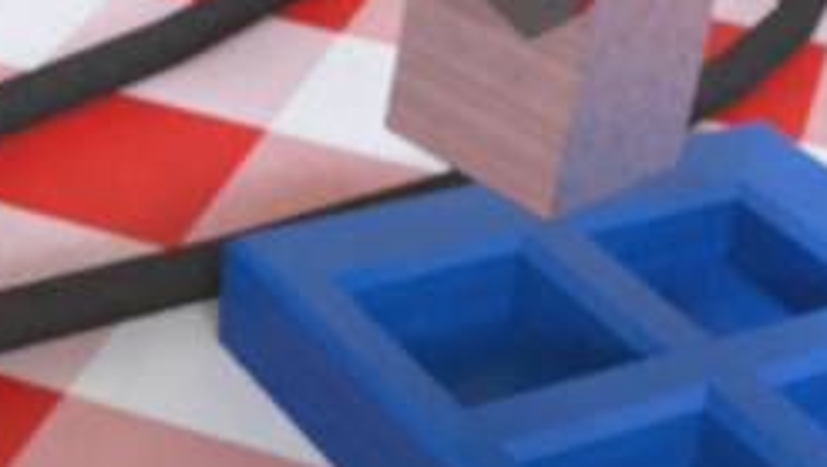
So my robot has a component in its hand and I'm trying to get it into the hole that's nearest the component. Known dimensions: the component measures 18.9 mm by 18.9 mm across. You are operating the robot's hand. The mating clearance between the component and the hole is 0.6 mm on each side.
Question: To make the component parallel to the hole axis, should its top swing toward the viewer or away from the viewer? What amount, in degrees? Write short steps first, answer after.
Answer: If it were straight, the component would be seen about 62° from end-on
It's seen about 64° from end-on
Its top leans 64 - 62 = 2° away from the viewer, so its lower end points toward the viewer
Answer: toward, 2 degrees

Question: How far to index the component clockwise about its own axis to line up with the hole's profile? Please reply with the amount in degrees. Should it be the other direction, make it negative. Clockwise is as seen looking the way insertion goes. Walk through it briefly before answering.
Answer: Across its lower end, its midline runs from (453, 108) to (610, 193)
Matched to the hole, that would run from (471, 103) to (591, 199)
So it's rolled about 15° anticlockwise
Answer: 15

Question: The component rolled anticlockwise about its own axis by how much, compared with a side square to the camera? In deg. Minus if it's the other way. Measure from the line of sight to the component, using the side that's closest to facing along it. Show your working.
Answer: Across its lower end, its midline runs from (453, 108) to (610, 193)
Square to the camera, that would run from (430, 127) to (630, 172)
So it's rolled about 34° clockwise
Answer: -34

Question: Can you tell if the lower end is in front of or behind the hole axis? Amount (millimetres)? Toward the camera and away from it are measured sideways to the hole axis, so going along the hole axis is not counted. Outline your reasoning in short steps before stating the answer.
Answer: Lower end at (529, 149), hole at (496, 313)
Gap along the axis ≈ 17.8 mm
Pushed straight in, it lands at (503, 320)
Its miss has a component of 5.4 px toward the viewer
Scale that way ≈ 5.86 px/mm
Offset = 5.4 / 5.86 = 0.9 mm
Answer: in front, 0.9 mm

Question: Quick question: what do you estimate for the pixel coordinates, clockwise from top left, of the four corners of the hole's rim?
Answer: (346, 279), (520, 238), (650, 347), (468, 397)

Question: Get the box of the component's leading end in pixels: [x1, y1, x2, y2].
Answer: [388, 86, 670, 221]

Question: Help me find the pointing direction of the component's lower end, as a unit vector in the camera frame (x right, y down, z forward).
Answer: [-0.14, 0.93, 0.34]

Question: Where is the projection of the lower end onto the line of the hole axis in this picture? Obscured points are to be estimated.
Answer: (521, 143)
